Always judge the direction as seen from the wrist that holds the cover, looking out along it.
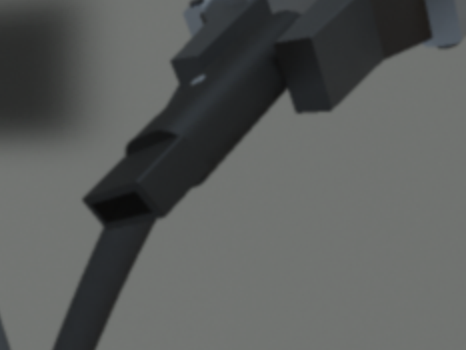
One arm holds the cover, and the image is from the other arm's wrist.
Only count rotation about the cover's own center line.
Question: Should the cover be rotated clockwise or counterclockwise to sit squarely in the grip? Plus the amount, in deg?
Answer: 19° counterclockwise
